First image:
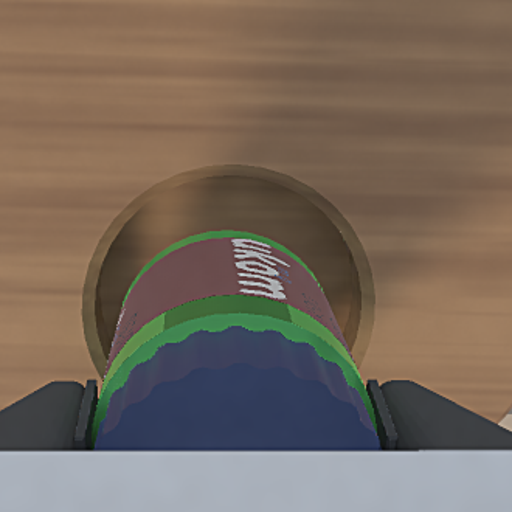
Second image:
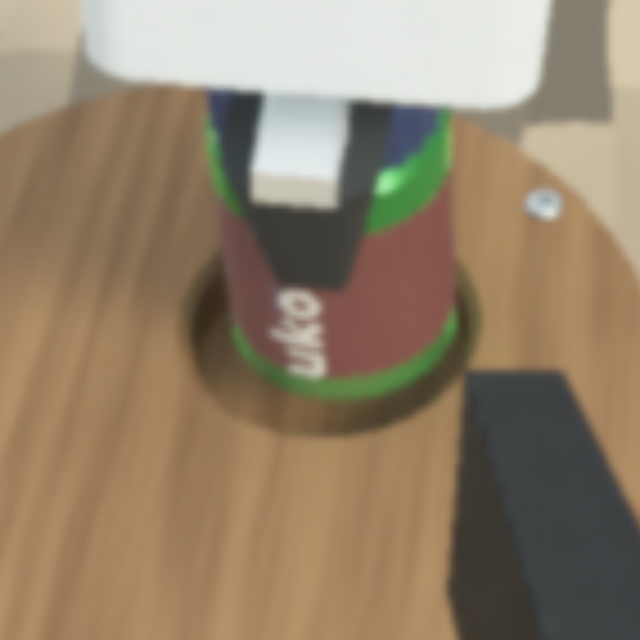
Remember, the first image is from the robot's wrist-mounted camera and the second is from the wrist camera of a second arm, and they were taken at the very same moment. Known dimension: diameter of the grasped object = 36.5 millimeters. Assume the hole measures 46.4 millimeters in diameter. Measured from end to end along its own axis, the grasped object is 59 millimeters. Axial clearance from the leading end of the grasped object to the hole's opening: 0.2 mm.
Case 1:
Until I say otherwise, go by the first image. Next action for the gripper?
It's lined up and straight, so guide it straight in.
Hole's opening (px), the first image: (228, 317)
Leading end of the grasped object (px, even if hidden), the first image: (224, 333)
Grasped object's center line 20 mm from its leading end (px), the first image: (227, 376)
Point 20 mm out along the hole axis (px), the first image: (232, 358)
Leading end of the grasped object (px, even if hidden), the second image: (345, 322)
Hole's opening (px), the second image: (327, 319)
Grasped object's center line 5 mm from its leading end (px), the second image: (343, 301)
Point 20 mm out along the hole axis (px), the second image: (319, 234)
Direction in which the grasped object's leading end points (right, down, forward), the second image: [0.12, 0.69, 0.71]
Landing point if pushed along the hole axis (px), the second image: (345, 323)
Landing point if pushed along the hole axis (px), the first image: (224, 333)
